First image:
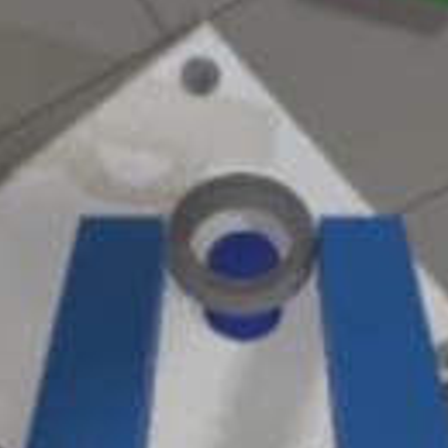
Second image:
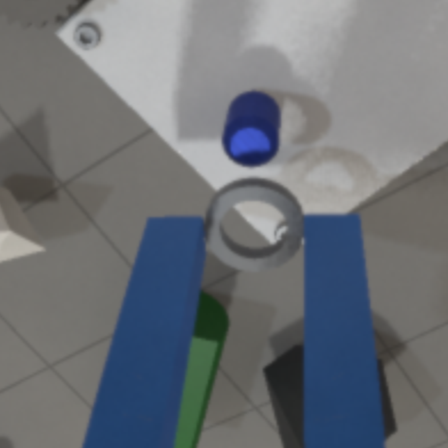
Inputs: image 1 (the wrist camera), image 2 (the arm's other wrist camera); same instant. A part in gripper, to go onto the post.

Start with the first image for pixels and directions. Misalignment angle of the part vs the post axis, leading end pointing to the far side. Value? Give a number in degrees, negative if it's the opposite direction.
0
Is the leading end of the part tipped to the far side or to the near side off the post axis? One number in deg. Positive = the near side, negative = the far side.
0
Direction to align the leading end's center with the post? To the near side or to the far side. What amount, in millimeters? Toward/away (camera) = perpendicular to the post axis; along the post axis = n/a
far side, 16 mm
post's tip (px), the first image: [243, 317]
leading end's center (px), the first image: [241, 237]
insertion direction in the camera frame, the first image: [0.00, -0.47, 0.88]
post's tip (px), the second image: [250, 146]
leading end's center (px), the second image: [254, 220]
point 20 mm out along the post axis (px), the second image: [243, 193]
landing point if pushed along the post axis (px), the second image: [255, 212]
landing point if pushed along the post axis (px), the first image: [241, 226]
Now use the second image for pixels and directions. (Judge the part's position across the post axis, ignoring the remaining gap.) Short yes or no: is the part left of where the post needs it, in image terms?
No
